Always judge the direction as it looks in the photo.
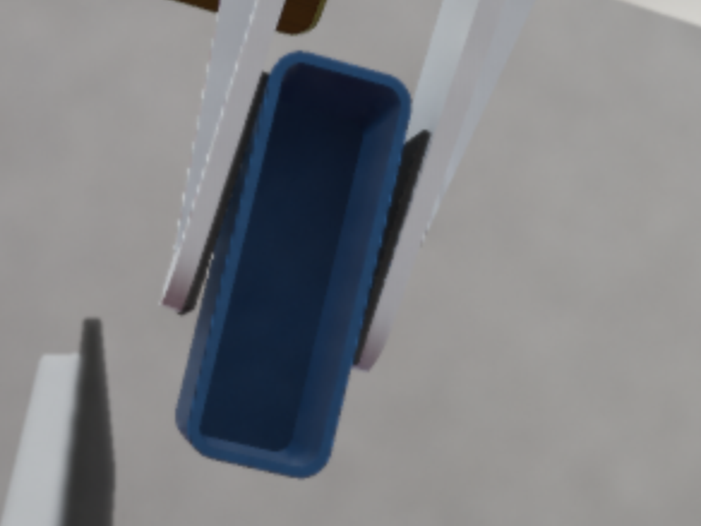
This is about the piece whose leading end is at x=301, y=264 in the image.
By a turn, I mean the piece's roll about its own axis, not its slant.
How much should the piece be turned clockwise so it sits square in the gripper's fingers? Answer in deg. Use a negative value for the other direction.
4
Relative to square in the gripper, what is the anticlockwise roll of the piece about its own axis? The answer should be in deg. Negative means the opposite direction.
4
